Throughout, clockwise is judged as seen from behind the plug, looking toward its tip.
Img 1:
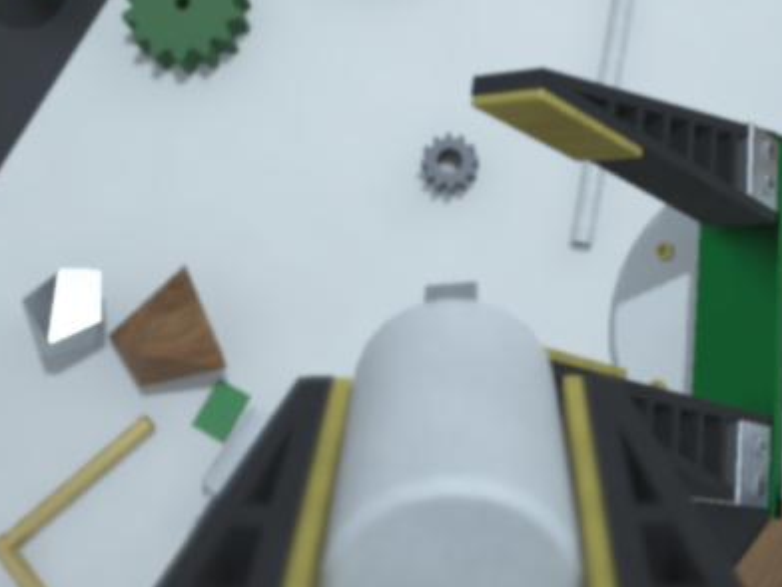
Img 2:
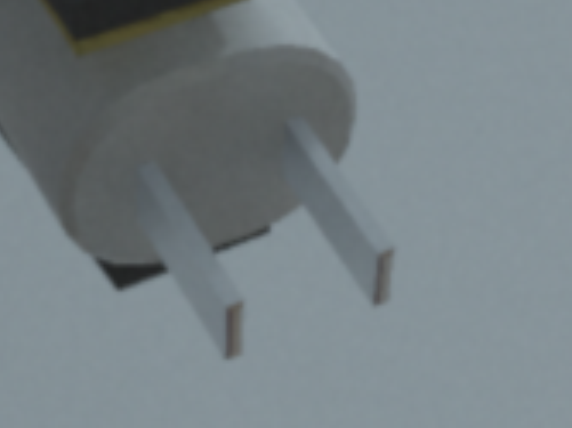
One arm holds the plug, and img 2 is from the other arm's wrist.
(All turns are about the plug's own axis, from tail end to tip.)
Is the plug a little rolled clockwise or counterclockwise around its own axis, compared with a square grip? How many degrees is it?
4° counterclockwise
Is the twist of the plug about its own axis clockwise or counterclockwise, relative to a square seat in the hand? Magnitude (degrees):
4° counterclockwise
